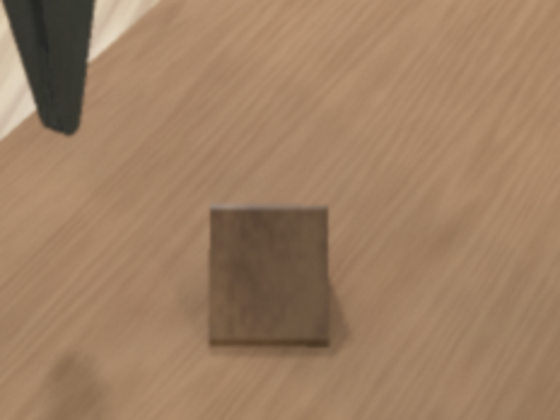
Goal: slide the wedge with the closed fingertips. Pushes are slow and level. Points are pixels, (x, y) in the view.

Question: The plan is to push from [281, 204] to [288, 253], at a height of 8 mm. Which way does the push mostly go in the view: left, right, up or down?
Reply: down

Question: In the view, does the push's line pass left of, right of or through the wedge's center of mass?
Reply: Right of it

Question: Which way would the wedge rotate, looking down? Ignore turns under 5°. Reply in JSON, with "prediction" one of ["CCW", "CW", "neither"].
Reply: {"prediction": "CW"}
